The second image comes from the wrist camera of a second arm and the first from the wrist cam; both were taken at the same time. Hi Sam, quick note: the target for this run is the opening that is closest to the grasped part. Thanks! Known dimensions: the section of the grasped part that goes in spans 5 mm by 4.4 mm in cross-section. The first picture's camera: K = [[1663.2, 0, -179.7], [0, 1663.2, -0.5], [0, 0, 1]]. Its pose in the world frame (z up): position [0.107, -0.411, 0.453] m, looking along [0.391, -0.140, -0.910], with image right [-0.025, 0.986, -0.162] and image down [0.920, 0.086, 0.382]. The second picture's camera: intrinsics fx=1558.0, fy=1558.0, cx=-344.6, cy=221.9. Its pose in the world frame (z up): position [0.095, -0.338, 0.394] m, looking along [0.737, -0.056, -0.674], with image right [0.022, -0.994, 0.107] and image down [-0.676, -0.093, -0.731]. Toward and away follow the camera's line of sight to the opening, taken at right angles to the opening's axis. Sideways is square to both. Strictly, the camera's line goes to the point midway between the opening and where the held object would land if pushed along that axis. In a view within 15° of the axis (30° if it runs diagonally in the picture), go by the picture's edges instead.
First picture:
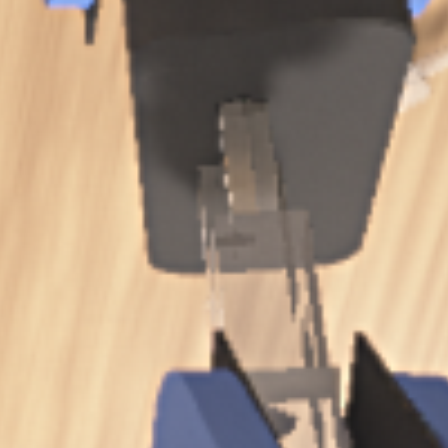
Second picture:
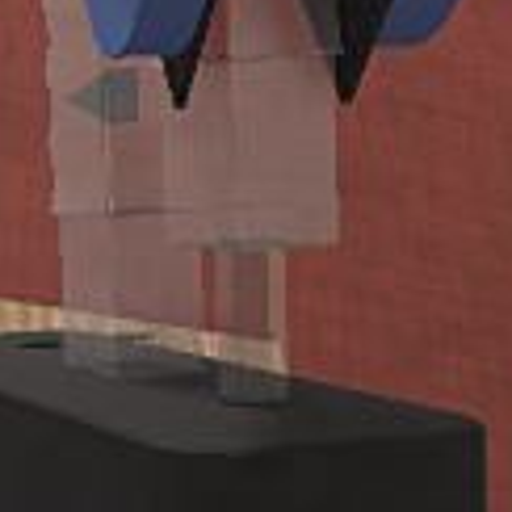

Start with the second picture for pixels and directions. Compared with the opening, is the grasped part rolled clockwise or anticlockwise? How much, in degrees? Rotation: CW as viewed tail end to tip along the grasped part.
Can't tell exactly from this view: somewhere between 16° clockwise and 13° anticlockwise. I'd look again from closer, or from another side.
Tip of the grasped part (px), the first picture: (242, 108)
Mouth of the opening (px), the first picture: (241, 107)
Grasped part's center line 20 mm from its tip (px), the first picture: (268, 313)
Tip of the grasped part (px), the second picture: (253, 399)
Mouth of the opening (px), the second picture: (254, 401)
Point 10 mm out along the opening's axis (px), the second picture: (250, 274)
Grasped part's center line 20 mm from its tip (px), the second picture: (246, 144)
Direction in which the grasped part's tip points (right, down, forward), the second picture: [0.05, 1.00, 0.04]
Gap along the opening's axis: 0.2 mm
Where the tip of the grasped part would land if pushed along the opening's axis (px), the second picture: (253, 401)
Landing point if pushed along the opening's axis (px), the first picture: (242, 107)
